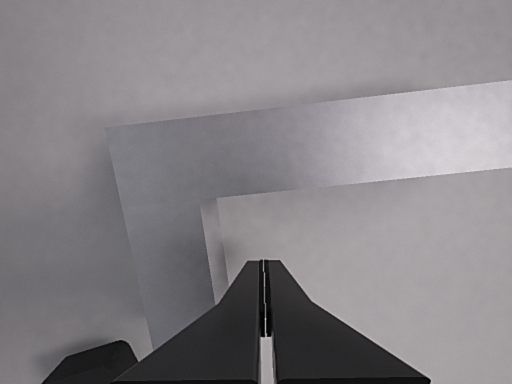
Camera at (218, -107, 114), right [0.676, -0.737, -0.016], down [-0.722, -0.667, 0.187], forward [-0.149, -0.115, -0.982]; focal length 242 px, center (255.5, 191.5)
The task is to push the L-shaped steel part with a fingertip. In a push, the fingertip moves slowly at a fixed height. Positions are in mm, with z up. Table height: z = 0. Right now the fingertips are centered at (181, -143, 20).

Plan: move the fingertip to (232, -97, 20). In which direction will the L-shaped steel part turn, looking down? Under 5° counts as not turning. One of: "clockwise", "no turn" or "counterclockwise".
no turn

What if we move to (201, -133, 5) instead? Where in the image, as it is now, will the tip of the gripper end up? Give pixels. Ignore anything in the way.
(277, 212)

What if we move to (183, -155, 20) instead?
(286, 285)

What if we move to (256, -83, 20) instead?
(284, 17)
